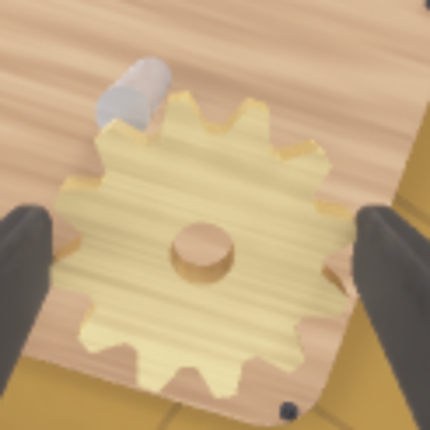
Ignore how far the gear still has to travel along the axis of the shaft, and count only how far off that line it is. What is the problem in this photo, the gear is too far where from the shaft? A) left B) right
B
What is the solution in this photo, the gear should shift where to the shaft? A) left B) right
A
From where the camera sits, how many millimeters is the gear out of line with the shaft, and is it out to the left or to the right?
11.8 mm, to the right
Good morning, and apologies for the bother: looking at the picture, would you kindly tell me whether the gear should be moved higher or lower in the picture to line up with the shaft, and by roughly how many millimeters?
Higher, by 17.6 mm
